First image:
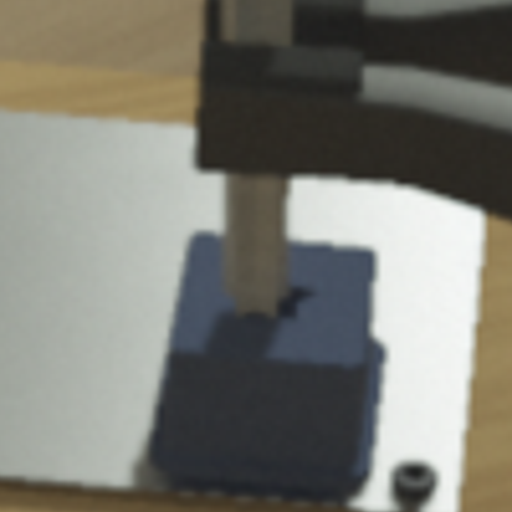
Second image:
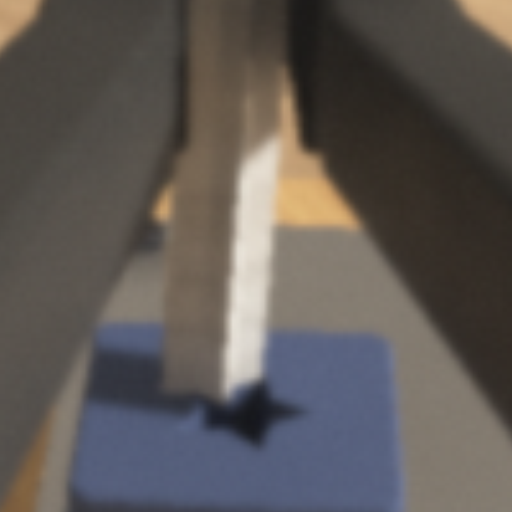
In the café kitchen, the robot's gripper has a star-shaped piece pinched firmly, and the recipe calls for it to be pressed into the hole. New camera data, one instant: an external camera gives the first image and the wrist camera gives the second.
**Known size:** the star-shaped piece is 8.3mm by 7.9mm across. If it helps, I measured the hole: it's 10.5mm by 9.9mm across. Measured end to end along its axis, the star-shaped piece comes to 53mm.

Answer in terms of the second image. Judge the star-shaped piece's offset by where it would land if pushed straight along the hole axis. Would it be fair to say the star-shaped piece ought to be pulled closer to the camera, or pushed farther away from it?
pulled
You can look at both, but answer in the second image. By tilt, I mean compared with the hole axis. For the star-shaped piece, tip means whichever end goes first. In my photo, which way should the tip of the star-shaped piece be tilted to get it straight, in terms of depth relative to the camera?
Away from the camera
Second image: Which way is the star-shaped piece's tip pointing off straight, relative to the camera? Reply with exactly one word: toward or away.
toward
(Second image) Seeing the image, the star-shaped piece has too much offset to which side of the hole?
The left
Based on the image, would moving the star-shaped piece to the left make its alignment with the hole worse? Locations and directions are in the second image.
Yes
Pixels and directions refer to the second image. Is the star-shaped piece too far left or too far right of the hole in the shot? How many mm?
Left, 3 mm
